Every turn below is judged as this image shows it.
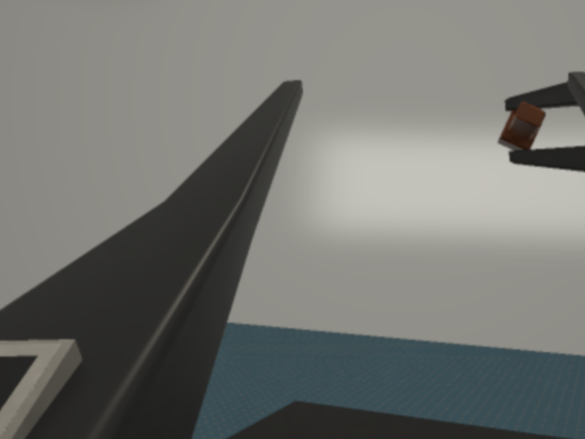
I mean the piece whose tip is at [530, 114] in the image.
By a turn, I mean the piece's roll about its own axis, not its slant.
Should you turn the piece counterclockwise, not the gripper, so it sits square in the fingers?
Yes
